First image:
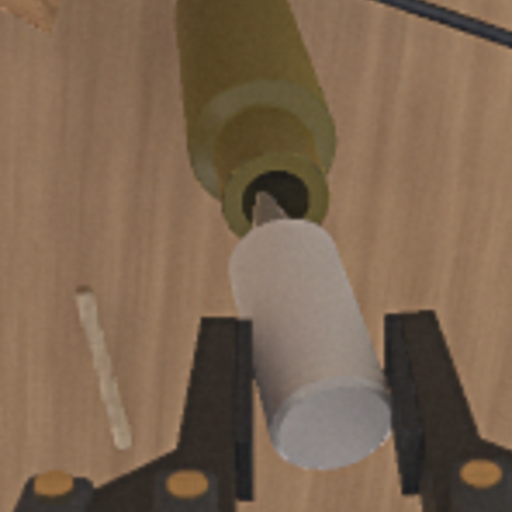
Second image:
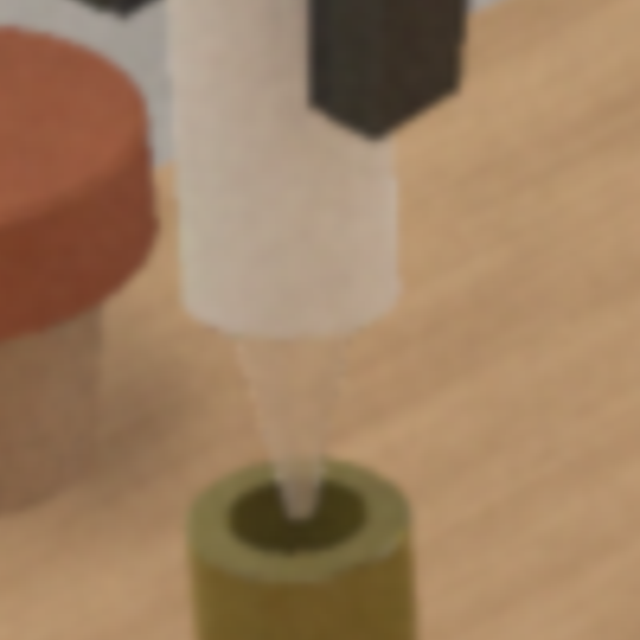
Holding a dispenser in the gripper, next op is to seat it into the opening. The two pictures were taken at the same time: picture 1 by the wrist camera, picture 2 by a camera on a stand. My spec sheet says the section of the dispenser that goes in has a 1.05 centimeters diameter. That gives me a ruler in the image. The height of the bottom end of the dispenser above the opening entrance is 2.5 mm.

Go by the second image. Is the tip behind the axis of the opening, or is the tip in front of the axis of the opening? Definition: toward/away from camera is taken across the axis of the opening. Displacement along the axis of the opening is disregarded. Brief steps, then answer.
The second image: tip at (300, 513), opening at (297, 515)
The first image: tip at (262, 196), opening at (276, 201)
Let g be the gap along the axis, d the offset away from the second image's camera, and s the offset to the right in the second image
s ≈ 0.2 mm
In the second image it looks 0.2 mm out along the axis: 0.84 g + 0.54 d = 0.2
In the first image it looks -2.1 mm across the axis (right is positive): 0.53 d - 0.85 s = -2.1
Solving: g = 2.6 mm, d = -3.6 mm
Answer: in front

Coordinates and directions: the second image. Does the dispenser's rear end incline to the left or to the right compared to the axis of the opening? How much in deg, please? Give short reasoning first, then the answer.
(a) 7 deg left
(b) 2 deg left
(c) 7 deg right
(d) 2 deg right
Tip at (300, 513)
30 mm back along its center line: (285, 169)
If it were straight, that would be at (275, 193)
The difference has a component of 12.2 px to the right
At about 12.7 px/mm, that's 12.2 / 12.7 = 1.0 mm
Its rear end leans asin(1.0 / 30) = 2° that way, so its tip points to the left
Answer: d

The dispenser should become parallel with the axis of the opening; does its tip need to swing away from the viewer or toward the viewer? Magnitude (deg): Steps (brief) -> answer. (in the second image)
Tip at (300, 513)
30 mm back along its center line: (285, 169)
If it were straight, that would be at (275, 193)
The difference has a component of 26.1 px away from the viewer
At about 6.28 px/mm, that's 26.1 / 6.28 = 4.2 mm
Its rear end leans asin(4.2 / 30) = 8° that way, so its tip points toward the viewer
Answer: away, 8 deg
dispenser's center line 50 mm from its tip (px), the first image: (324, 396)
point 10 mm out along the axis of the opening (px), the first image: (282, 229)
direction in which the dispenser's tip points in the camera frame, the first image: [-0.18, -0.40, 0.90]
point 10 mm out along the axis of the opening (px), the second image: (289, 412)
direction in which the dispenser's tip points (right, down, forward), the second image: [-0.01, 0.88, 0.47]
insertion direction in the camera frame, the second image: [0.00, 0.81, 0.59]
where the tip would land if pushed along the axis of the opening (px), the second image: (302, 538)
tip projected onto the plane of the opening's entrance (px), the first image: (260, 189)
